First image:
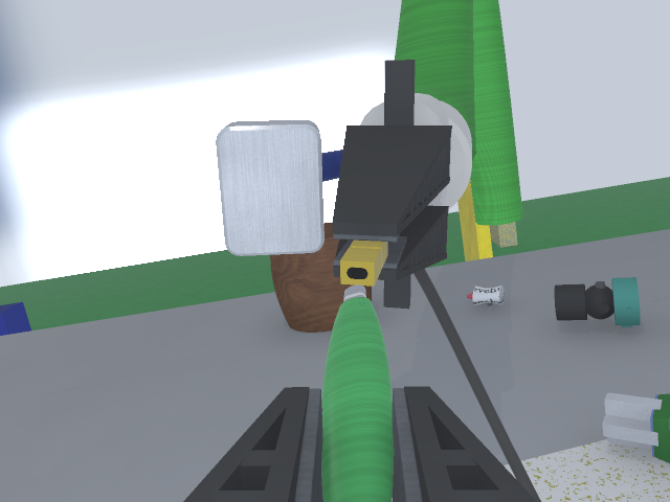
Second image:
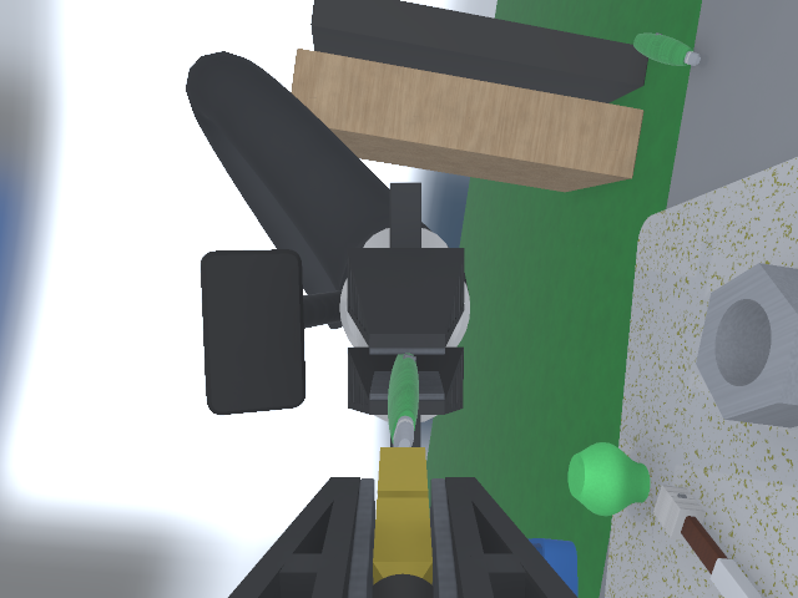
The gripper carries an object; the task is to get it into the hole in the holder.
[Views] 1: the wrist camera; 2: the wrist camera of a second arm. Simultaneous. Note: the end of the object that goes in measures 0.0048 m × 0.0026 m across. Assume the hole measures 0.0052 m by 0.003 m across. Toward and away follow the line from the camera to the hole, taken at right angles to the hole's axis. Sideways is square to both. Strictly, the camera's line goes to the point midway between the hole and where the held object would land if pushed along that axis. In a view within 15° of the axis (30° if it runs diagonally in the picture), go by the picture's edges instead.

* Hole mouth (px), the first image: (357, 273)
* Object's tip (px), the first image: (354, 288)
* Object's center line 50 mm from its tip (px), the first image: (356, 429)
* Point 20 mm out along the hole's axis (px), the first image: (338, 307)
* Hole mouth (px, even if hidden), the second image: (402, 474)
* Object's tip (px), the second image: (403, 448)
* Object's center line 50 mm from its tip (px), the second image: (403, 375)
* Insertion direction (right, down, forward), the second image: [0.00, 0.29, -0.96]
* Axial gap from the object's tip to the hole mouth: 0.91 cm
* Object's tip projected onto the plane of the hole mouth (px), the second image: (403, 482)
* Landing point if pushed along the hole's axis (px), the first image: (362, 274)
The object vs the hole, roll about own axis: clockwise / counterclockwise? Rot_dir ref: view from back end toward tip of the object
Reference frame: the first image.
Counterclockwise
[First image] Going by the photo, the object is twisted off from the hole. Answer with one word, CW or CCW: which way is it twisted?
CCW
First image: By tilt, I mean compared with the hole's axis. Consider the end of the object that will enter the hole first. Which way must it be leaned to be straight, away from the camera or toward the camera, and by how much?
Toward the camera, 5°
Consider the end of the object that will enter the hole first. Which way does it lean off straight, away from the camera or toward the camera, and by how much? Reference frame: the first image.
Away from the camera, 5°
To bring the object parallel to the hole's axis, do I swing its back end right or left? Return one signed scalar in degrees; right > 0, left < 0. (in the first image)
-10
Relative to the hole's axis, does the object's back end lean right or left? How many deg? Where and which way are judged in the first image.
Right, 10 deg
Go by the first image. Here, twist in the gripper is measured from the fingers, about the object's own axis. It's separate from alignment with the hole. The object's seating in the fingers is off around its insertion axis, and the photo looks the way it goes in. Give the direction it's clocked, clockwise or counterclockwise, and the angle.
counterclockwise, 16°
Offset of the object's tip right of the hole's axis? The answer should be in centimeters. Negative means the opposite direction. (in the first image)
0.12
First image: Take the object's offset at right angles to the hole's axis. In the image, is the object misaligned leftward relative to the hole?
No
